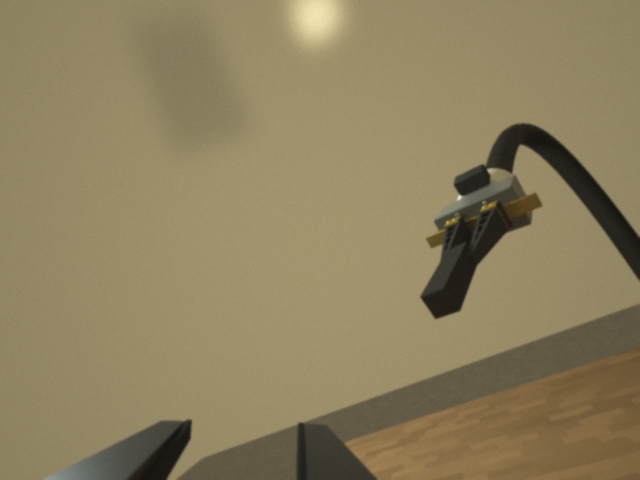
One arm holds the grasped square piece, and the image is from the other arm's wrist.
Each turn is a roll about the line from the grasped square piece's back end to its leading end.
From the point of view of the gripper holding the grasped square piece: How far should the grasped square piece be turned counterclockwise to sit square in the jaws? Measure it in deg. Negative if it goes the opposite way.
6
